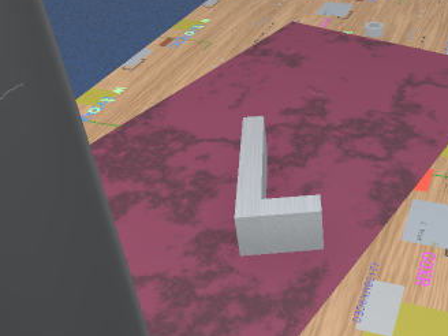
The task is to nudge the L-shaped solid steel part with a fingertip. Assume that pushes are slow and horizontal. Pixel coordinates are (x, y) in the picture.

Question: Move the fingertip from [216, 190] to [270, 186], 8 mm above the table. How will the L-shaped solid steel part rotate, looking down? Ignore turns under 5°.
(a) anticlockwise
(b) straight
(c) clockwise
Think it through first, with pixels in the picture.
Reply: In the picture, it goes mostly right.
The center of mass is at [261, 189]. Projected to the push's height, it's at [263, 198].
The push's line passes above the center of mass.
Pushing right, above the center of mass, turns it clockwise.
Answer: c
